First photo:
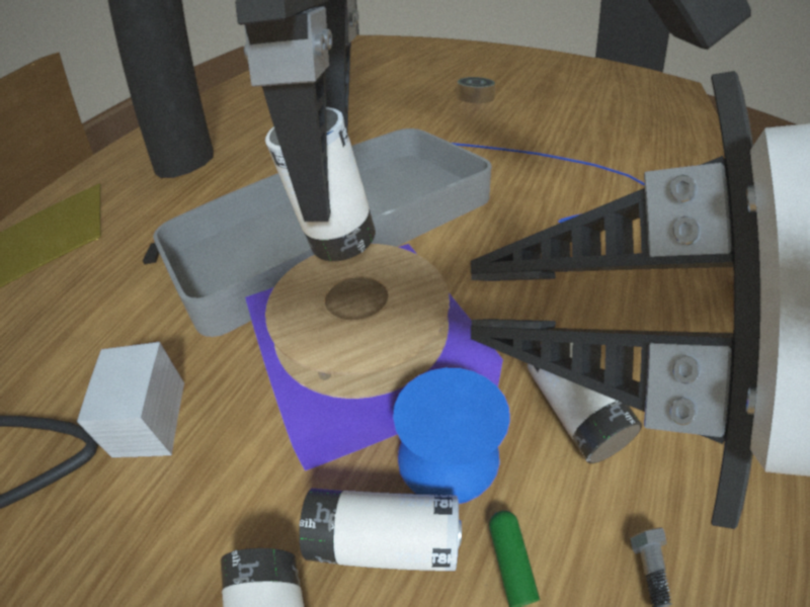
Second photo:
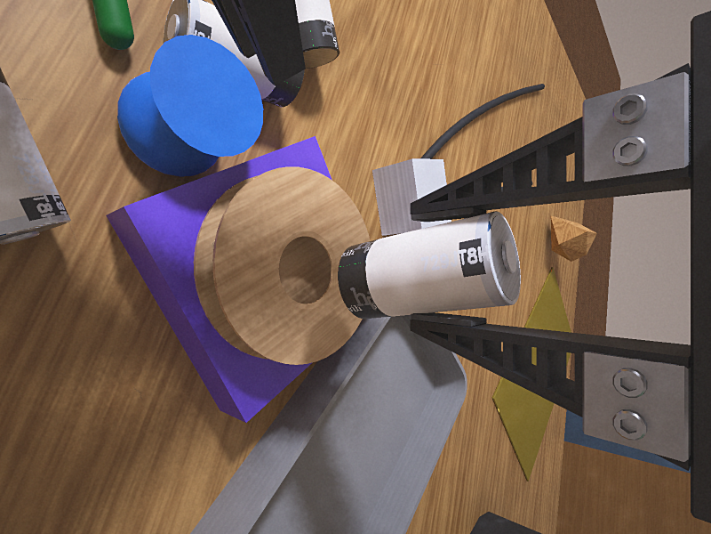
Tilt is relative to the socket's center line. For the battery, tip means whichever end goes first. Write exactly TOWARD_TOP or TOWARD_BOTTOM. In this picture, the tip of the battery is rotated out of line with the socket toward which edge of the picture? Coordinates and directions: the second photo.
TOWARD_BOTTOM
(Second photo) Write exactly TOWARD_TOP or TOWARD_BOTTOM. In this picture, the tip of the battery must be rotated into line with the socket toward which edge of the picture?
TOWARD_TOP
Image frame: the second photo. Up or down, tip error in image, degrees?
Down 7°
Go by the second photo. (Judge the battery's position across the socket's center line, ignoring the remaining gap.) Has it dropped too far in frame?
Yes
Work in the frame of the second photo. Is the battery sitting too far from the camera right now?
Yes
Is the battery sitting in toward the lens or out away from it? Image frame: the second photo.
out
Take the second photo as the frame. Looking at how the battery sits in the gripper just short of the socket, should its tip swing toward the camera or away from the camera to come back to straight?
Its tip should swing 7° away from the camera.
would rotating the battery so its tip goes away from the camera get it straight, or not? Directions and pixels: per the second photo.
yes
